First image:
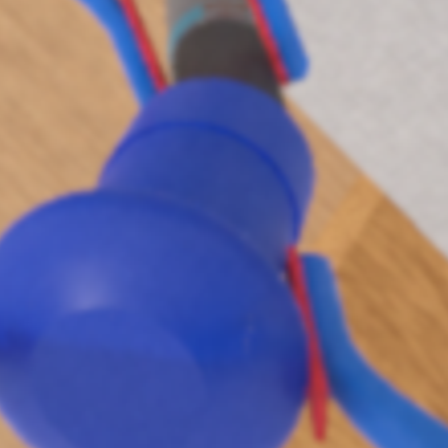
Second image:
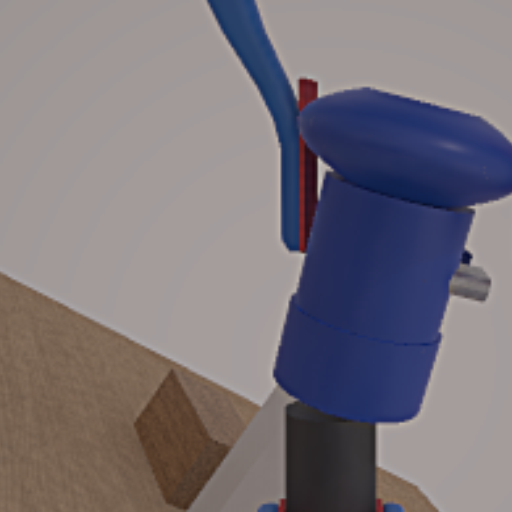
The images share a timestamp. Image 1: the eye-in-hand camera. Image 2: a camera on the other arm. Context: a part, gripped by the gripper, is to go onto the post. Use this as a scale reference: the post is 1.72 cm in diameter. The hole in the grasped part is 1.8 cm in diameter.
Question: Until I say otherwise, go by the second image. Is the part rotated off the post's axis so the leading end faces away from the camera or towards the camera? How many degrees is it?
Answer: 6 deg away
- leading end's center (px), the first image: x=218, y=167
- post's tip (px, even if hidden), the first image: x=237, y=153
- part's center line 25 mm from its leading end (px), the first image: x=176, y=258
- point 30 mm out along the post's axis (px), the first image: x=254, y=266
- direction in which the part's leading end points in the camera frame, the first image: [0.25, -0.34, 0.91]
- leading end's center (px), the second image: x=346, y=390
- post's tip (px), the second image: x=330, y=408
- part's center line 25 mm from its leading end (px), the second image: x=382, y=258
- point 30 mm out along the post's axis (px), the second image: x=330, y=244
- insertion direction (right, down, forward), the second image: [0.00, 0.98, 0.21]
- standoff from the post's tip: 4 mm
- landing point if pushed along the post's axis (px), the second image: x=346, y=410
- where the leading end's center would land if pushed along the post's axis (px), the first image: x=216, y=155
